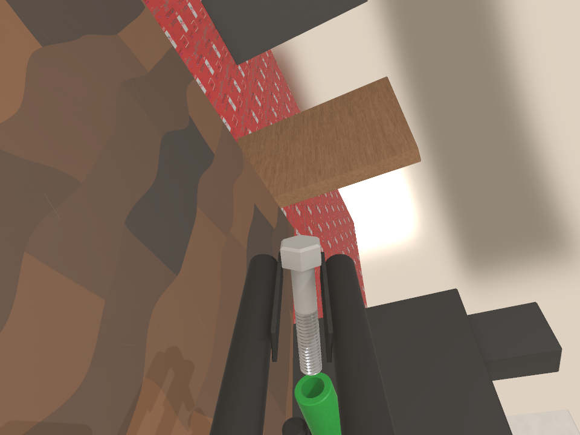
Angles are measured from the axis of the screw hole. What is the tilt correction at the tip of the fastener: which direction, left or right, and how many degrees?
Right, 14°
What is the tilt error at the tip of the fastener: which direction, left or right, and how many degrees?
Left, 14°
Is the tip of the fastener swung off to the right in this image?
No.
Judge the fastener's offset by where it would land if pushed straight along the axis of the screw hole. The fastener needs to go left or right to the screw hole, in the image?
Left
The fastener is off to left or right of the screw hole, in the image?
Right
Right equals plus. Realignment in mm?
-2.2 mm
